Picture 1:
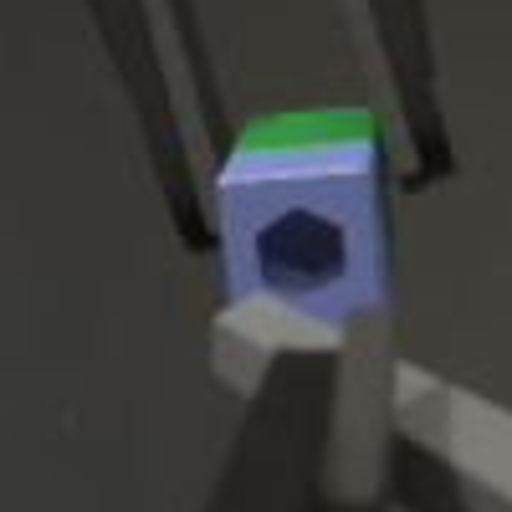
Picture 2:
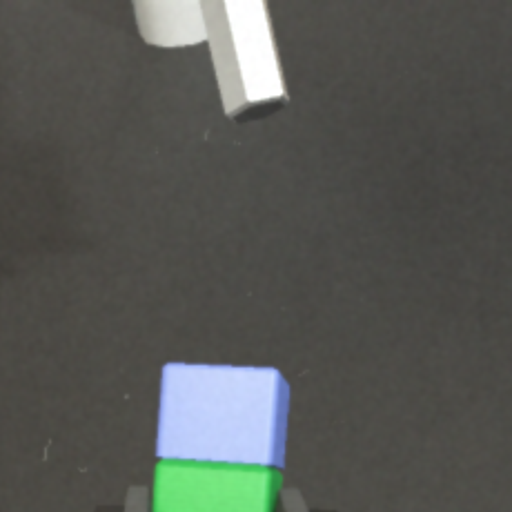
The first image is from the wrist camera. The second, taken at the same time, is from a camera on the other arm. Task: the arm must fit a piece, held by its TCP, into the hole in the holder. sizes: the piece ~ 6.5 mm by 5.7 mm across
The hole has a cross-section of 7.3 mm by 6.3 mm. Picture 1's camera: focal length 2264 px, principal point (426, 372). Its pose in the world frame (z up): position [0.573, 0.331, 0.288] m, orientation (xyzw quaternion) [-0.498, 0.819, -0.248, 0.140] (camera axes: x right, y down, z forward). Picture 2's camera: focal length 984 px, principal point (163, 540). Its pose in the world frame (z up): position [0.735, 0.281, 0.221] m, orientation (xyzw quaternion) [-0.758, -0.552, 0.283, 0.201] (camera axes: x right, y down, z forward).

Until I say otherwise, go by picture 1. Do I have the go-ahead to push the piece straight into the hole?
Not yet. Tilt the piece's rear end 17 degrees to the left and 9 degrees toward the bottom of the picture, pivoting on its leading end. Twist it 8 degrees anticlockwise, as seen from its rear end. Move the piece 1 mm to the right and 1 mm toward the bottom of the picture. Then guide it straight in.
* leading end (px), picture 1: (257, 343)
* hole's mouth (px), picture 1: (301, 255)
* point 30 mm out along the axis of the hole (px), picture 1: (268, 376)
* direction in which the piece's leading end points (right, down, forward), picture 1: [-0.27, -0.13, 0.95]
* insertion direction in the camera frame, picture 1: [0.01, -0.29, 0.96]
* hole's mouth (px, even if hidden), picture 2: (229, 373)
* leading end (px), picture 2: (258, 112)
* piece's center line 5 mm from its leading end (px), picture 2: (246, 59)
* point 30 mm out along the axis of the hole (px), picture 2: (253, 65)
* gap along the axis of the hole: 25 mm
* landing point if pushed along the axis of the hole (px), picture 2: (238, 373)
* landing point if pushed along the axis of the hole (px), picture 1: (286, 245)
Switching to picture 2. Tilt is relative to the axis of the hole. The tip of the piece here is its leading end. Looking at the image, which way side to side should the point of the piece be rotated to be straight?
Left
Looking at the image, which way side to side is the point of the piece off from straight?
Right
